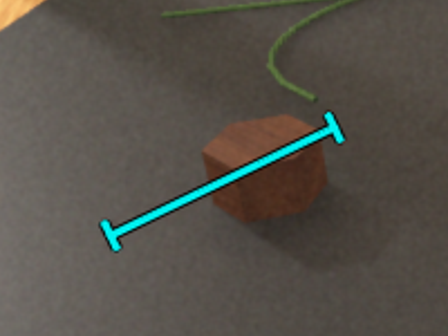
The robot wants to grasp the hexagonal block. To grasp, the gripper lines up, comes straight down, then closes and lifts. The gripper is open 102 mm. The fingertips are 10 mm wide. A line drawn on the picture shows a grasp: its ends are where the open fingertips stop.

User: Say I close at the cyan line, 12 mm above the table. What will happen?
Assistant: It's held firmly, and lifts cleanly.
